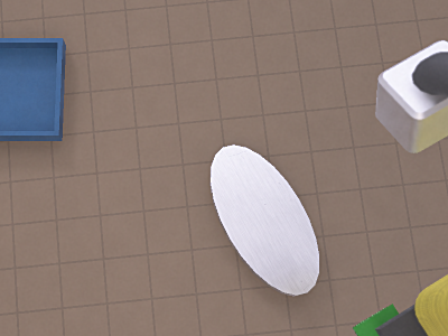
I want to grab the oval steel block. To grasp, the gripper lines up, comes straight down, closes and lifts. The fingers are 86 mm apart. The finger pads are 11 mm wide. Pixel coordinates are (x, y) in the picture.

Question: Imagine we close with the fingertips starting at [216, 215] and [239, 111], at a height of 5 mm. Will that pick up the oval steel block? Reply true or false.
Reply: false
